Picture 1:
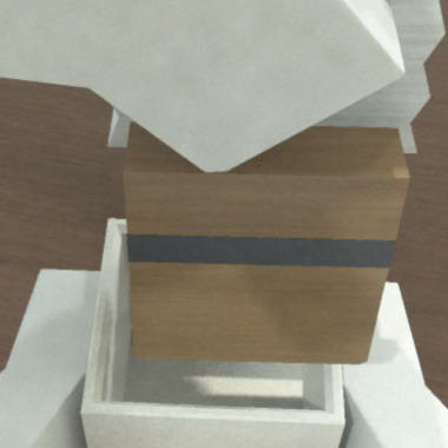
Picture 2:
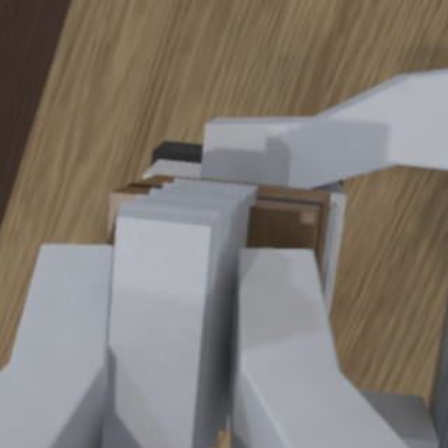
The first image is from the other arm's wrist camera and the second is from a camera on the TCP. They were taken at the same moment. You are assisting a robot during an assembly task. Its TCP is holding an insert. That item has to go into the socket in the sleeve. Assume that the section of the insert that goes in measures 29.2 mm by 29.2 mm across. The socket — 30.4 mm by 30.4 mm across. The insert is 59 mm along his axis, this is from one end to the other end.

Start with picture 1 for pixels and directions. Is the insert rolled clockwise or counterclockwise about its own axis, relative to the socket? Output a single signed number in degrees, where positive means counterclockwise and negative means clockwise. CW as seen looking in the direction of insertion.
1

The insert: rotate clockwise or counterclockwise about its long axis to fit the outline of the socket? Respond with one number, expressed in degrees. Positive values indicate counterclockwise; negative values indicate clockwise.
-1

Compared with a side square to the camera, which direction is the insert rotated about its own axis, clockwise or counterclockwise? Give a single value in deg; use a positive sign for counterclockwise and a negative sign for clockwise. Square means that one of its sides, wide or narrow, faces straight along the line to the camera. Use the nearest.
4

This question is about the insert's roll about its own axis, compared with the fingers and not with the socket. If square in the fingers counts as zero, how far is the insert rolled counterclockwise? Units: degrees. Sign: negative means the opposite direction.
-3

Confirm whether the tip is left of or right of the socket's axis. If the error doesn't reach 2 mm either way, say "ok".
right

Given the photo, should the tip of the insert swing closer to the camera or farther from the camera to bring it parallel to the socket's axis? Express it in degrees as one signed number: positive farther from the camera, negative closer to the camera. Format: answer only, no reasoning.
8

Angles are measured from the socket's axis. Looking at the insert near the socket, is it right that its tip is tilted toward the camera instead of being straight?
Yes
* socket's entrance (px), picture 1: (216, 311)
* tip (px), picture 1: (247, 286)
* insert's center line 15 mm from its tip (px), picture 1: (254, 200)
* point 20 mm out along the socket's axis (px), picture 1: (220, 215)
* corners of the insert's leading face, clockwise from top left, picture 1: (153, 220), (339, 224), (359, 364), (140, 359)
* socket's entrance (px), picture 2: (232, 283)
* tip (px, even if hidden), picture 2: (235, 267)
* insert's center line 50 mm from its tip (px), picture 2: (169, 337)
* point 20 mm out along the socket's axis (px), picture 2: (228, 309)
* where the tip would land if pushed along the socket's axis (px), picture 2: (236, 260)
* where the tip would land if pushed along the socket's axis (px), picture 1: (245, 313)

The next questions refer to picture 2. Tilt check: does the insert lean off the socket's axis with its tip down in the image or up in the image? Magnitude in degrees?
down, 1 degree

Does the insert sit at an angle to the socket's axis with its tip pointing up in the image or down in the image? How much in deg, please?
down, 1 degree

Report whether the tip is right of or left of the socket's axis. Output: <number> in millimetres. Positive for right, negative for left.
0.6

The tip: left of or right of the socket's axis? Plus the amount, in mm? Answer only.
right, 0.6 mm
